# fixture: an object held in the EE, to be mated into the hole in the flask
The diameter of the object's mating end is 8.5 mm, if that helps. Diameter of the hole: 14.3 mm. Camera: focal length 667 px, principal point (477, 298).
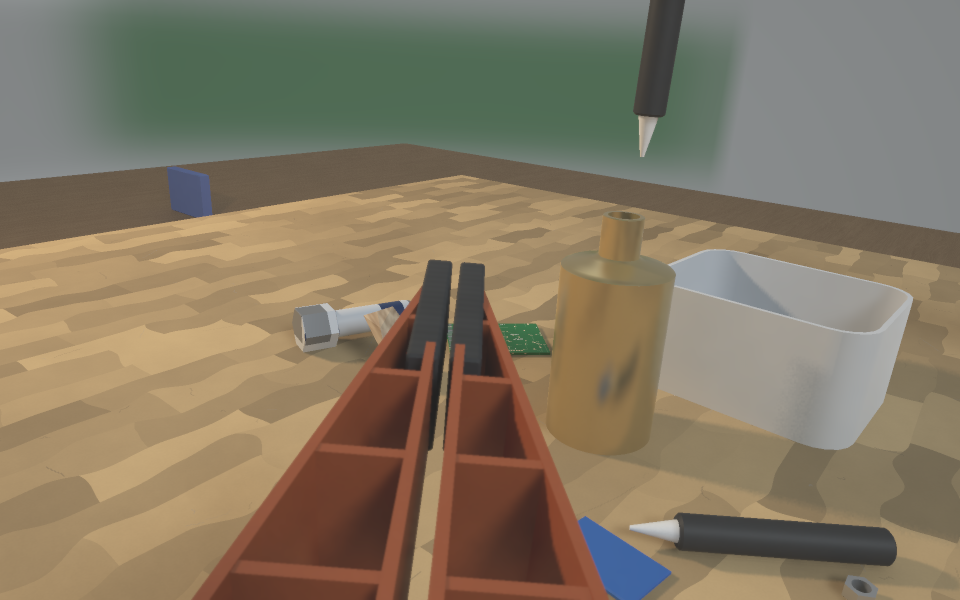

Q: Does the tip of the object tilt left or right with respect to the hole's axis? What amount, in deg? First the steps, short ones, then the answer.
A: Tip at (641, 156)
50 mm back along its center line: (662, 33)
If it were straight, that would be at (658, 33)
The difference has a component of 3.9 px right
At about 2.51 px/mm, that's 3.9 / 2.51 = 1.6 mm
Its top leans asin(1.6 / 50) = 2° that way, so its tip points left
Answer: Left, 2 degrees

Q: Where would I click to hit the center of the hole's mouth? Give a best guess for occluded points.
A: (624, 215)

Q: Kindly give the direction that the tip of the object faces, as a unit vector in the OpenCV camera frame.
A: [-0.07, 0.93, 0.37]

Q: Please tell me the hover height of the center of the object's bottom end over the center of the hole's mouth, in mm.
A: 25.8 mm

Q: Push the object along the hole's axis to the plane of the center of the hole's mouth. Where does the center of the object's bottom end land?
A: (634, 214)

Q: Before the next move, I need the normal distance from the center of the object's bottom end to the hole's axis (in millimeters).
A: 5.5 mm
